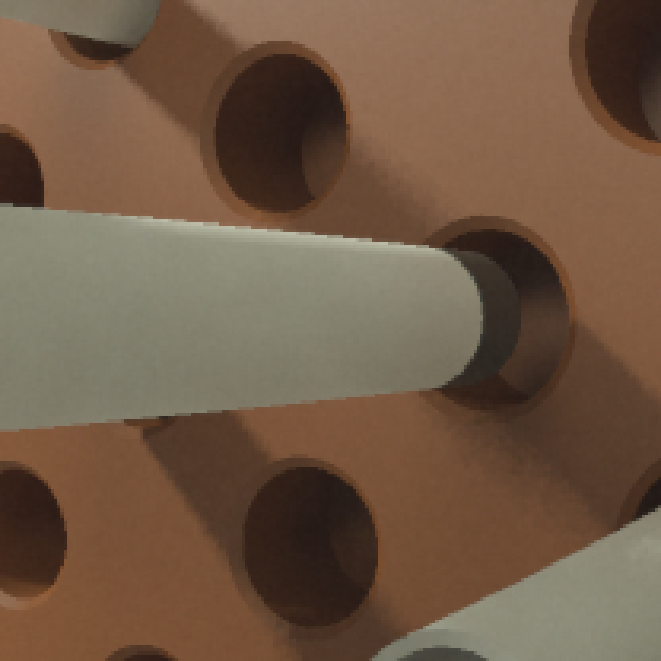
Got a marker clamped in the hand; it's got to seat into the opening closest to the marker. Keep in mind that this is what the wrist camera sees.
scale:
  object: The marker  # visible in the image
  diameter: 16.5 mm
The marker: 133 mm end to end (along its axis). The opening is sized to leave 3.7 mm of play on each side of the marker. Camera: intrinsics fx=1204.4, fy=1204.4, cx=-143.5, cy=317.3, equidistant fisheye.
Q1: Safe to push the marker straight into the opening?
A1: Yes. It's lined up and straight, so slide it straight in.
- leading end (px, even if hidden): [464, 317]
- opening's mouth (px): [481, 320]
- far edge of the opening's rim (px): [403, 320]
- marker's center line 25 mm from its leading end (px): [372, 317]
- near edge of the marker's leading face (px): [516, 317]
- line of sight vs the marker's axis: 24°
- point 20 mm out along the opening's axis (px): [416, 320]
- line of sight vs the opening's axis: 23°
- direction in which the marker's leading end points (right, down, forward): [0.80, 0.00, 0.60]
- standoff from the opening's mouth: 8.3 mm
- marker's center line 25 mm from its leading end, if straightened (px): [372, 317]
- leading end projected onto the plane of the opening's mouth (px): [489, 317]
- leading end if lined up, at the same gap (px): [456, 320]
